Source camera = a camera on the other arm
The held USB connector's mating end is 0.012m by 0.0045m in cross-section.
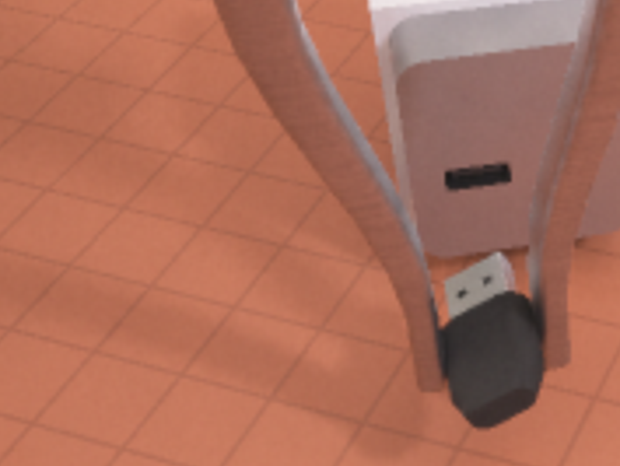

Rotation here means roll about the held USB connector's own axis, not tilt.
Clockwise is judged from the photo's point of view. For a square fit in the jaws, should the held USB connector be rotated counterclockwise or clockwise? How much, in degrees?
26° clockwise
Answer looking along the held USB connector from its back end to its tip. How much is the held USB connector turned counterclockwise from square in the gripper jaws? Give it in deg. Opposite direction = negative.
26
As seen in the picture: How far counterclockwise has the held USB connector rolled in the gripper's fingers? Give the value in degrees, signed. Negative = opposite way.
26
